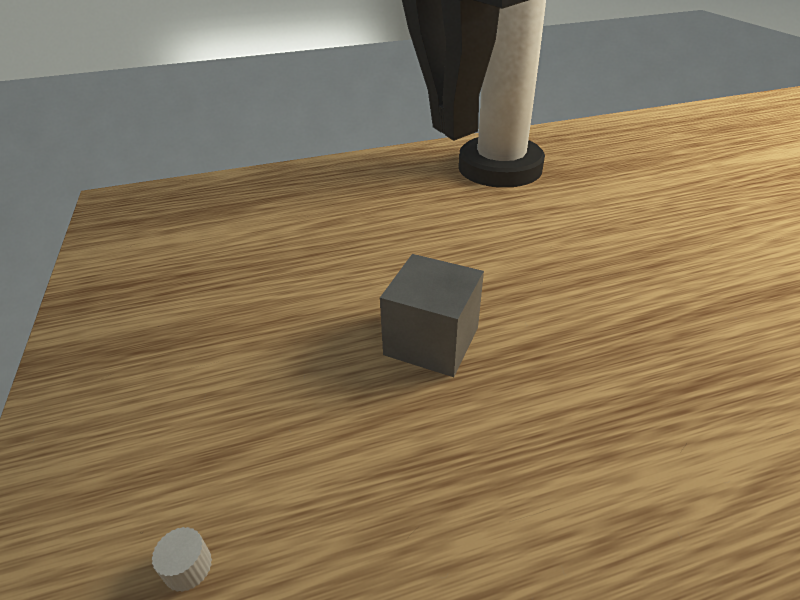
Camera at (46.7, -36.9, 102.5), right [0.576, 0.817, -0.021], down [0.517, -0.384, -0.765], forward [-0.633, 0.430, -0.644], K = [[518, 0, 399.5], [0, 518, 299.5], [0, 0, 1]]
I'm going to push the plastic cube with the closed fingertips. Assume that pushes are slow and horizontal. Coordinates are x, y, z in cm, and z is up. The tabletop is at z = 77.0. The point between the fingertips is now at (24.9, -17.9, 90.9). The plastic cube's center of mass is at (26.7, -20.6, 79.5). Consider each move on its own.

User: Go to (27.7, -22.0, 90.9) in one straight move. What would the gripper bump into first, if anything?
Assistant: Nothing

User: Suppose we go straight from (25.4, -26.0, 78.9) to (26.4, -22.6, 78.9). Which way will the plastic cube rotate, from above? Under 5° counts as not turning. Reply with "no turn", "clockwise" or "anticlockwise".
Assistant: no turn

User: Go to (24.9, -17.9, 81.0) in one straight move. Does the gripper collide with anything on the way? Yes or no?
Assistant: Yes
